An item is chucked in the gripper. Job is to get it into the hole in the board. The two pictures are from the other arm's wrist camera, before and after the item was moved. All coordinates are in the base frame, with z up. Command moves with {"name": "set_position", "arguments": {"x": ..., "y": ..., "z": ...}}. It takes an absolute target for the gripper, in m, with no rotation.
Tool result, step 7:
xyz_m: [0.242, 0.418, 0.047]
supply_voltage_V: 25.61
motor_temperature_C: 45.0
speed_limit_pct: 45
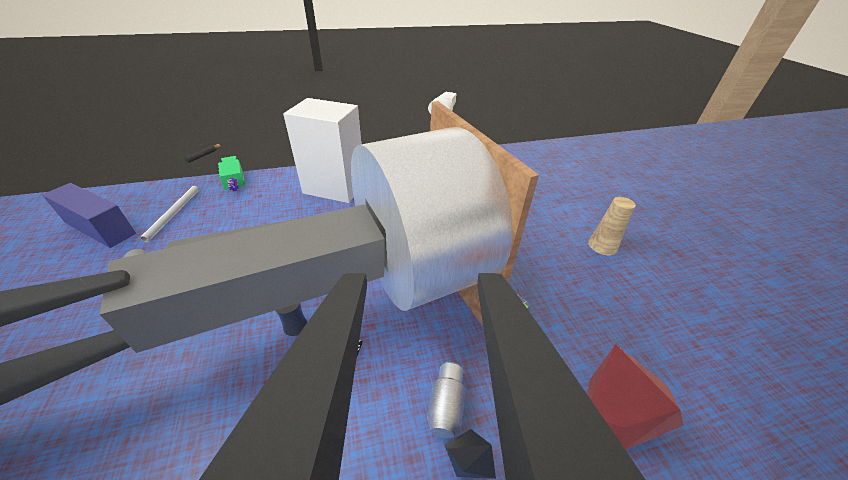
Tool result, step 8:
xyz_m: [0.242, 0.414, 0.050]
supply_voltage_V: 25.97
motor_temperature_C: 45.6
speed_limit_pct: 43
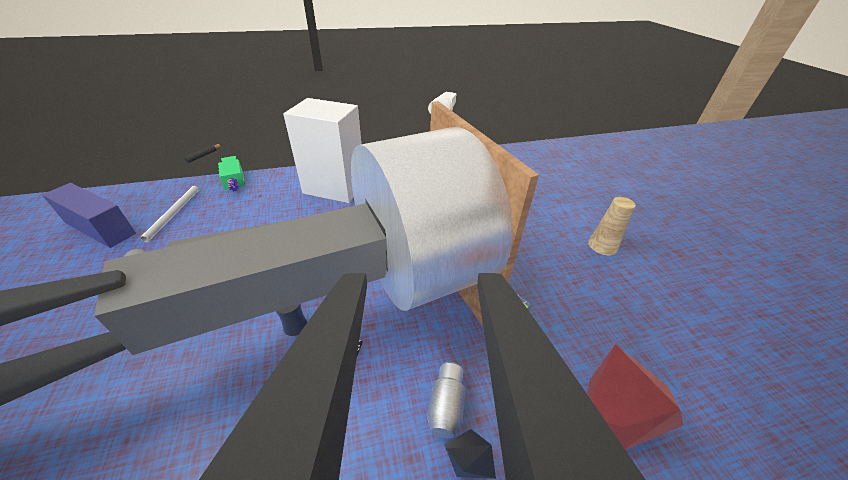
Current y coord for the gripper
0.414 m
